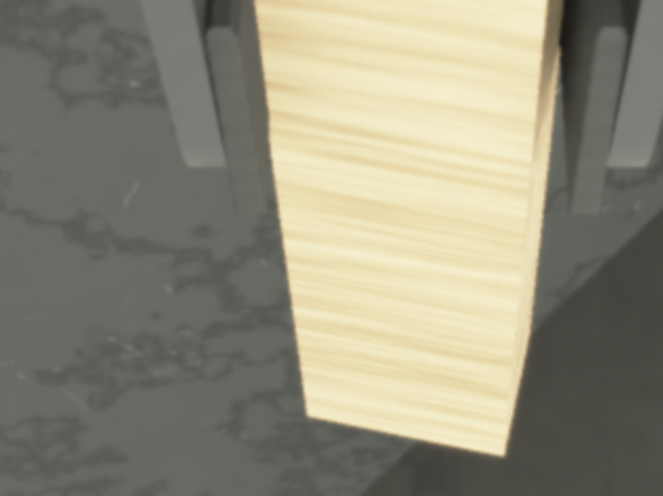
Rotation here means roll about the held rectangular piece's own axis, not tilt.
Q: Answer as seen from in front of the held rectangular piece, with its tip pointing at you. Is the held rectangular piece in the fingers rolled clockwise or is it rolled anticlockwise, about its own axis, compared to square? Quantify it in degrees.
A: Anticlockwise, 13°
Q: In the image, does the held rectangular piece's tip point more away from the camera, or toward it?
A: Away
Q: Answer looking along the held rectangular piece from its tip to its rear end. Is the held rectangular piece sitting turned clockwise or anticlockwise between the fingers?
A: Anticlockwise
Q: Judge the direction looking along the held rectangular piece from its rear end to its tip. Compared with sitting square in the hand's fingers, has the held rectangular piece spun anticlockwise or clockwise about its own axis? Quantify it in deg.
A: Clockwise, 13°
